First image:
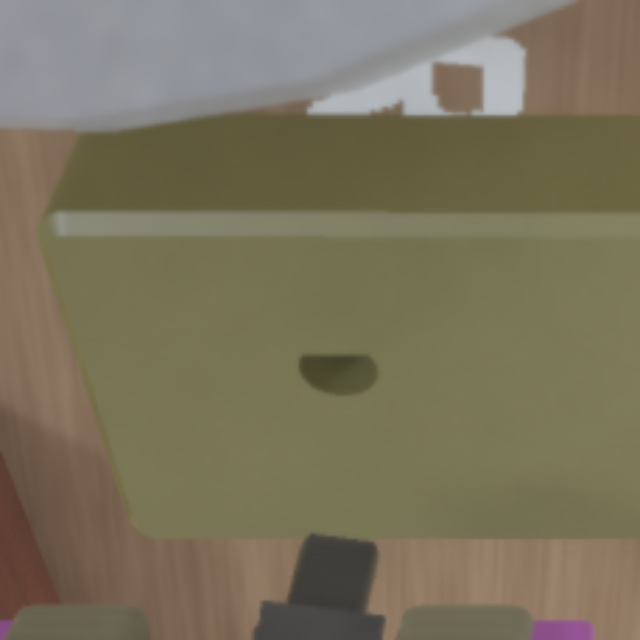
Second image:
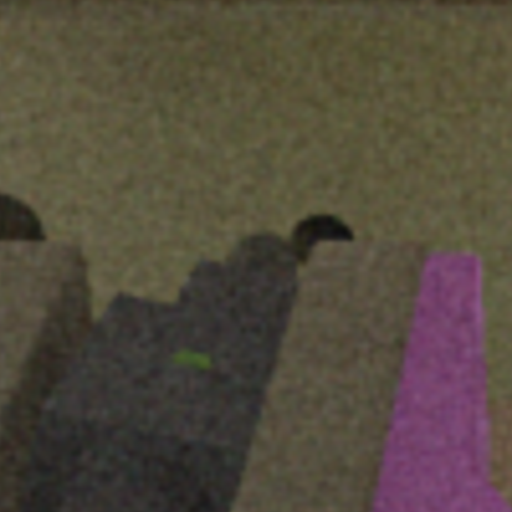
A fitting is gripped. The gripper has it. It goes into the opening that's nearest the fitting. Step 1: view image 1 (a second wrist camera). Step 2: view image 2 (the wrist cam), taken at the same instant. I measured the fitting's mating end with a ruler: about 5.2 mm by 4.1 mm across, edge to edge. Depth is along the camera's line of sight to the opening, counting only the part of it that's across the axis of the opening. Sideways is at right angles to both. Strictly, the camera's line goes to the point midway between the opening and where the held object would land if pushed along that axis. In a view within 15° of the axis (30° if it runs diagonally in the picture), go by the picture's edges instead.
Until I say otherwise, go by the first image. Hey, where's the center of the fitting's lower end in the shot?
[340, 550]

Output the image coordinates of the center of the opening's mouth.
[338, 369]

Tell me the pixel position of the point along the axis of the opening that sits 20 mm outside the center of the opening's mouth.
[269, 630]

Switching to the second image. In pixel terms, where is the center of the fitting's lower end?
[263, 262]

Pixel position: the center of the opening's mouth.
[322, 245]

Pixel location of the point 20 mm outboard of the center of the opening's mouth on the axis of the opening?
[261, 380]

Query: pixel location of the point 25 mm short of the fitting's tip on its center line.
[162, 460]

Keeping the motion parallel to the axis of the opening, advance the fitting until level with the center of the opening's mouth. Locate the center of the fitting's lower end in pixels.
[298, 194]

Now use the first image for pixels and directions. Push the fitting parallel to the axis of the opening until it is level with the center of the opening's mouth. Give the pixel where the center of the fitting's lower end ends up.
[374, 410]

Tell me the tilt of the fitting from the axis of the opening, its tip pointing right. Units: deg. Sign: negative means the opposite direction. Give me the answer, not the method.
0

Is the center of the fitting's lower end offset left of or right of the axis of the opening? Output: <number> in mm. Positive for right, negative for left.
3.0

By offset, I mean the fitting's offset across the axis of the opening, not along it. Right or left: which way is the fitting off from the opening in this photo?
It's off to the right.

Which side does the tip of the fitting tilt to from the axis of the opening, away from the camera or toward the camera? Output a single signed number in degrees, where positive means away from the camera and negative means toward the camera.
0

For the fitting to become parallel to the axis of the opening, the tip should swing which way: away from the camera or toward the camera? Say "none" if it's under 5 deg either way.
none

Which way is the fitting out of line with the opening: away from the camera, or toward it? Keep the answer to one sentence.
It is out of line away from the camera.

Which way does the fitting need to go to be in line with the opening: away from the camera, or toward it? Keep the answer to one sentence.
It needs to go toward the camera.

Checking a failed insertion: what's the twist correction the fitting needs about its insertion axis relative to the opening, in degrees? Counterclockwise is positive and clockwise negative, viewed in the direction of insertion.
13°

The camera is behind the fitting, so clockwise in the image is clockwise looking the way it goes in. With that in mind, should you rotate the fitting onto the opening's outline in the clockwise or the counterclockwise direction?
Rotate it in the counterclockwise direction.

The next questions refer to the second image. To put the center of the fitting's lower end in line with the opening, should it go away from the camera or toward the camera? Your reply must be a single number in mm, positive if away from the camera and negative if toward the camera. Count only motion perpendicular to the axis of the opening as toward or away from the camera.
3.1

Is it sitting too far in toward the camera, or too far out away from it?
Too far in toward the camera
